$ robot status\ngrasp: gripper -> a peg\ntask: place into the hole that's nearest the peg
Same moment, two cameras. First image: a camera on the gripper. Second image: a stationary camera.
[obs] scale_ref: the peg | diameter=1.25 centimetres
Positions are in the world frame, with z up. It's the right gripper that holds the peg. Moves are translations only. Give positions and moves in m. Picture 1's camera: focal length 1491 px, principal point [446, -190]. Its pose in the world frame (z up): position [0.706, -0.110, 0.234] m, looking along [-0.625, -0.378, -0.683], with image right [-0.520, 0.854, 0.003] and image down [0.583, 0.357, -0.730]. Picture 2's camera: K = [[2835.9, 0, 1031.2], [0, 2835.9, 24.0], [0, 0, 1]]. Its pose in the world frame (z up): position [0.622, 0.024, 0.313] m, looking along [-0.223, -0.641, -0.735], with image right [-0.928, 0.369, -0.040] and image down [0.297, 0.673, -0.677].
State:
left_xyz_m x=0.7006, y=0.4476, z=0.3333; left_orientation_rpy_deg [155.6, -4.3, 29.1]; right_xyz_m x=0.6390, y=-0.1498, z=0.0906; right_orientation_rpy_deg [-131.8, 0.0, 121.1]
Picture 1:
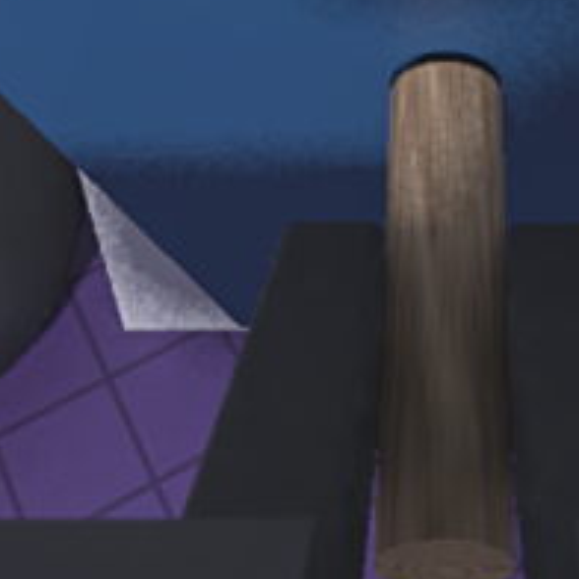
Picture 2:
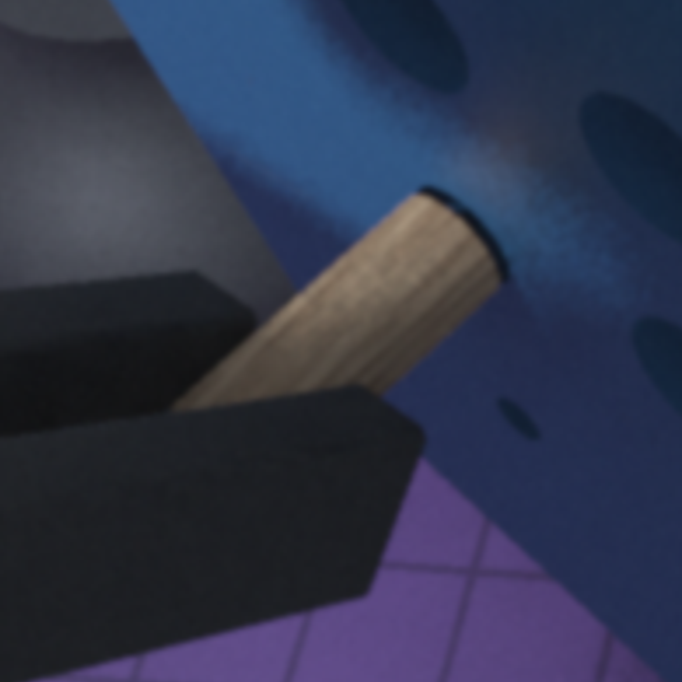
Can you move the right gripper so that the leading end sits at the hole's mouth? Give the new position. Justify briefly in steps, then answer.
Now at x=0.6390, y=-0.1498, z=0.0906
Move by x=-0.0013, y=-0.0008, z=0.0000
x: 0.6390 - 0.0013 = 0.6377
y: -0.1498 - 0.0008 = -0.1506
z: 0.0906 + 0.0000 = 0.0906
=> x=0.6377, y=-0.1506, z=0.0906
